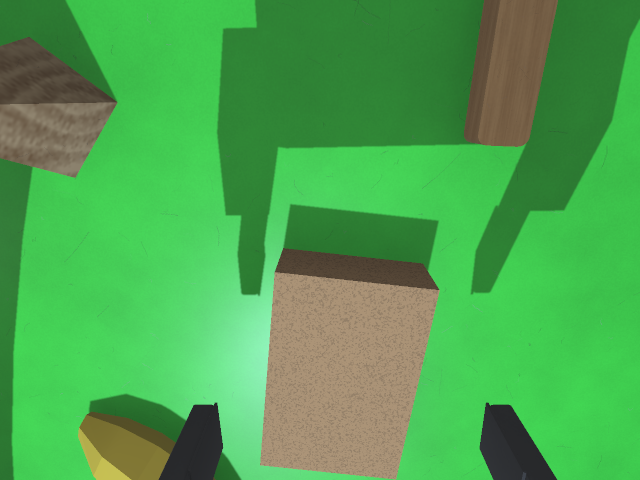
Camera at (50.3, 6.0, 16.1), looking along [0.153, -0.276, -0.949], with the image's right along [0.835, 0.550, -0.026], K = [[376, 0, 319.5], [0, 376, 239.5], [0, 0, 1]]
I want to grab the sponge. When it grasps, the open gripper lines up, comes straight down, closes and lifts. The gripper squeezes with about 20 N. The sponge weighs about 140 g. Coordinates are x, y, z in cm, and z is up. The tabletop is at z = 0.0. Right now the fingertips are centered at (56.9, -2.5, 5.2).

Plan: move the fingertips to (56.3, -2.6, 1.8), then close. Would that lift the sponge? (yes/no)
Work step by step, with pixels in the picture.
Open fingertips: (228, 361) and (440, 360)
Their height above the table: 1.8 cm
Way in: clear.
The fingers overlap it by 1.0 cm from their tips.
Width at the pads: 6.6 cm
Once gripped, the pads press on it about 5° from head-on.
Weight: about 140 g
Center of mass: (340, 365), 0.6 cm horizontally from the middle of where it's gripped
The pads can hold that.
Answer: yes

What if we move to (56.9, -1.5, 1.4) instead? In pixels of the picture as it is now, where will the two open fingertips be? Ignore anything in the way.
(254, 345) and (464, 344)

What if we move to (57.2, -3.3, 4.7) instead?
(221, 432) and (470, 433)

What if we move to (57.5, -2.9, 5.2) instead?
(230, 440) and (488, 441)

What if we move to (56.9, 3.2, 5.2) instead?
(303, 311) and (601, 309)

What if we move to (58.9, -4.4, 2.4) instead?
(256, 425) and (464, 426)

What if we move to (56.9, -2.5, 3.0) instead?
(234, 385) and (462, 384)
